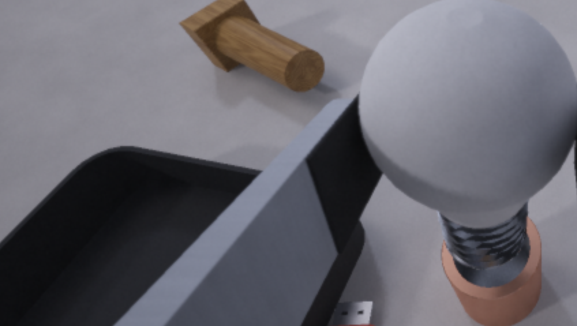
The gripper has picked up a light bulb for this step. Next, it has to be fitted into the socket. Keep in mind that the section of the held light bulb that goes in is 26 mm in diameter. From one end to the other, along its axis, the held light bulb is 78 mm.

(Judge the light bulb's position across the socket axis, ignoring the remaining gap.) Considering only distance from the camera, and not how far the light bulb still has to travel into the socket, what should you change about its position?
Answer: Move it farther from the camera
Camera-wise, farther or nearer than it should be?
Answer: Nearer
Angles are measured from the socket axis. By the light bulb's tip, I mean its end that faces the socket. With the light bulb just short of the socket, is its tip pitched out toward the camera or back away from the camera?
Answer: Out toward the camera
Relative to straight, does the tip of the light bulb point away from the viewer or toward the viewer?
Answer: toward
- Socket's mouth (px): (491, 248)
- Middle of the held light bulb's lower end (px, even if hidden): (486, 232)
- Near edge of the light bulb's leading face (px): (494, 266)
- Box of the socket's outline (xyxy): [452, 212, 530, 287]
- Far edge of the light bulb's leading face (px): (478, 201)
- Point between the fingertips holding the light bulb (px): (477, 124)
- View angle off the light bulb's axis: 29 deg
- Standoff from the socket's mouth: 18.4 mm
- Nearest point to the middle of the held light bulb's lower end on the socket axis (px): (486, 225)
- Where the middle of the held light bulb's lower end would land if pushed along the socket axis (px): (491, 254)
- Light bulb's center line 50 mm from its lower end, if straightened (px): (462, 138)
